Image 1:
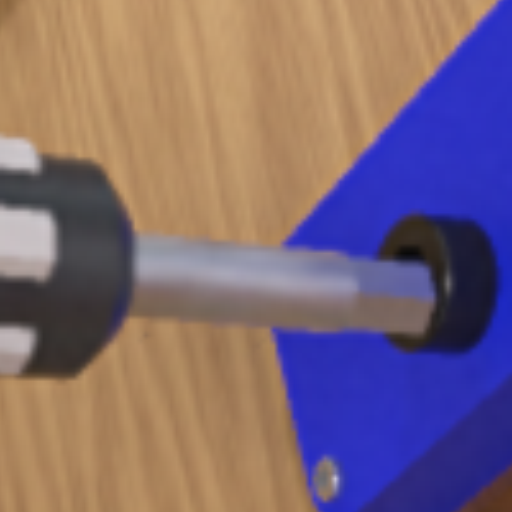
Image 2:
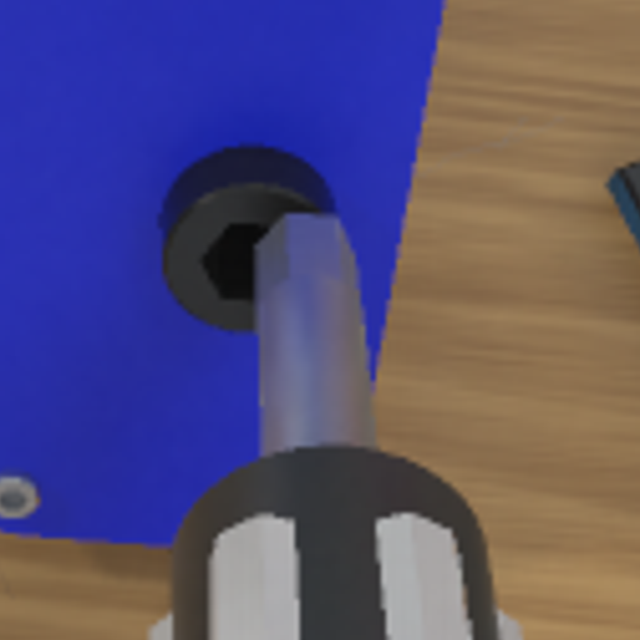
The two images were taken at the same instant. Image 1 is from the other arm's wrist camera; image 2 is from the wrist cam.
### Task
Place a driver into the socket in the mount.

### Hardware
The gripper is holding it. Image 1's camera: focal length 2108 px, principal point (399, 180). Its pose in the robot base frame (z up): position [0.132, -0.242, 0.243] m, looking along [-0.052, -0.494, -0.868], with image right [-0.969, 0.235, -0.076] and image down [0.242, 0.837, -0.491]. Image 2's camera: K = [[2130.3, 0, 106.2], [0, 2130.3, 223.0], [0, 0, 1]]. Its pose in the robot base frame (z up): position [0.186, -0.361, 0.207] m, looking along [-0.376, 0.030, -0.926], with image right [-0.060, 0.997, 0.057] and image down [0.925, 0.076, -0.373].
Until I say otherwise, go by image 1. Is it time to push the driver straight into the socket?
Not yet. Shift the driver 1.8 mm toward the top of the picture and 4.5 mm to the far side. Then guide it straight in.
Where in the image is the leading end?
(418, 300)
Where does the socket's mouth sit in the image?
(407, 282)
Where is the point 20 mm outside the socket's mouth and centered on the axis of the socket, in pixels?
(242, 270)
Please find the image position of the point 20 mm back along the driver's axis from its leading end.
(249, 285)
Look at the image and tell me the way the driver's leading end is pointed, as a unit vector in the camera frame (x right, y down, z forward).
[0.84, 0.11, 0.53]
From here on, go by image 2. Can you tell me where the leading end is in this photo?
(305, 248)
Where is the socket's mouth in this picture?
(251, 263)
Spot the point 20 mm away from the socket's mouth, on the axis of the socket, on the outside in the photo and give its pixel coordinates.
(263, 411)
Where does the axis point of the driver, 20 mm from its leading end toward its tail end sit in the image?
(315, 396)
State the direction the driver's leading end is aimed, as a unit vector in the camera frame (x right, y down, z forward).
[0.04, -0.54, 0.84]
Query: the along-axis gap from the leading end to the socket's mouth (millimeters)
1.5
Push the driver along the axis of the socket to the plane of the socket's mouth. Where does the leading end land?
(304, 238)
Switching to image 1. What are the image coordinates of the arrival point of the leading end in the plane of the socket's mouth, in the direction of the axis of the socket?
(430, 301)
